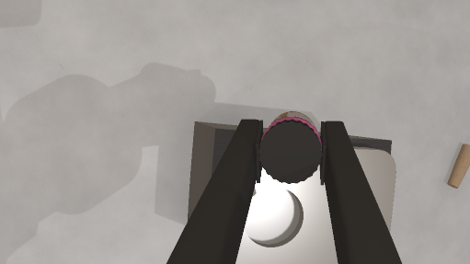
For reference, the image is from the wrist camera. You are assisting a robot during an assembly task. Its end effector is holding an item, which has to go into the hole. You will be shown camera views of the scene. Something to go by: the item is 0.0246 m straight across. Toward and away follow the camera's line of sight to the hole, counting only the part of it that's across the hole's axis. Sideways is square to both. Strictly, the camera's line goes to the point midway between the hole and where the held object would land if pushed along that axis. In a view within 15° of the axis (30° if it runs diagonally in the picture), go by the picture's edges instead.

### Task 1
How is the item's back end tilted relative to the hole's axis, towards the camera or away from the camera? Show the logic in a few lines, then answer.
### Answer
Leading end at [292, 135]
50 mm back along its center line: [290, 148]
If it were straight, that would be at [334, 142]
The difference has a component of 33.5 px towards the camera
At about 2.32 px/mm, that's 33.5 / 2.32 = 14.4 mm
Its back end leans asin(14.4 / 50) = 17° that way, so its leading end points away from the camera
Answer: Towards
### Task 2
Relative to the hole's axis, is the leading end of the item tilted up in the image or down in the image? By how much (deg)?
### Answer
12 deg up
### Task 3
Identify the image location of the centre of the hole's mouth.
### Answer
[273, 217]
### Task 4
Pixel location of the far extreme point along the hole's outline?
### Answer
[300, 229]
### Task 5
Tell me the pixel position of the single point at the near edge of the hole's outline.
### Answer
[246, 205]
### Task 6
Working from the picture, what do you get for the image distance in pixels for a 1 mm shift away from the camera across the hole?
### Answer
1.7
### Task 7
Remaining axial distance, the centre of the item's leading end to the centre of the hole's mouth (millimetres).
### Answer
11.9 mm
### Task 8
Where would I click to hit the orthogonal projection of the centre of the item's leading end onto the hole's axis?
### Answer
[280, 223]
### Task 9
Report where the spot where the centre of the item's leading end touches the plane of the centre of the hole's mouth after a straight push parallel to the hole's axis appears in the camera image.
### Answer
[285, 133]
